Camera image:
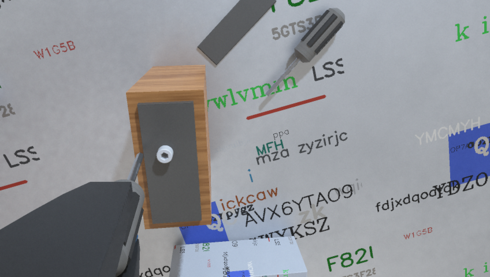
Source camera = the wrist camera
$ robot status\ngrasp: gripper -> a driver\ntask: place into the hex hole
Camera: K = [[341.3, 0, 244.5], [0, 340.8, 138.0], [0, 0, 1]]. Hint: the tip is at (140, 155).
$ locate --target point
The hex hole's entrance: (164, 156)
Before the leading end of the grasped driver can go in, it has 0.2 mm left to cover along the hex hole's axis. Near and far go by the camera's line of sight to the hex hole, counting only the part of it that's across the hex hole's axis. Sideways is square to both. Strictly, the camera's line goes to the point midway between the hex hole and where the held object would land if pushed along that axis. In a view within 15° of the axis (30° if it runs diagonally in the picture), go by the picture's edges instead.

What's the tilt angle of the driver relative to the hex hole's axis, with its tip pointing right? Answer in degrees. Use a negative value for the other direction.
-2

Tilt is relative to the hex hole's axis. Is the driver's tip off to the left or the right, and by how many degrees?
The left, 2°

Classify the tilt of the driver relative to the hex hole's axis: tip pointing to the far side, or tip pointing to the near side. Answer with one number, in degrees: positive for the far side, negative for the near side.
-1

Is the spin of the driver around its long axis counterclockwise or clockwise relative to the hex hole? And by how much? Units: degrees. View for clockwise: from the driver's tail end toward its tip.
Can't tell exactly from this view: somewhere between 26° clockwise and 11° counterclockwise. A closer look or another angle would help.

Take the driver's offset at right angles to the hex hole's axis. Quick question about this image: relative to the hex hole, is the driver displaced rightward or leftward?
It's displaced leftward.

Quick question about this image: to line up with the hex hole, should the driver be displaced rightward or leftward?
It should be displaced rightward.
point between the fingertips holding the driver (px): (117, 215)
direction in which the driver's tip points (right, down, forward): [-0.12, -0.37, 0.92]
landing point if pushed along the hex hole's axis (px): (140, 155)
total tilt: 2°
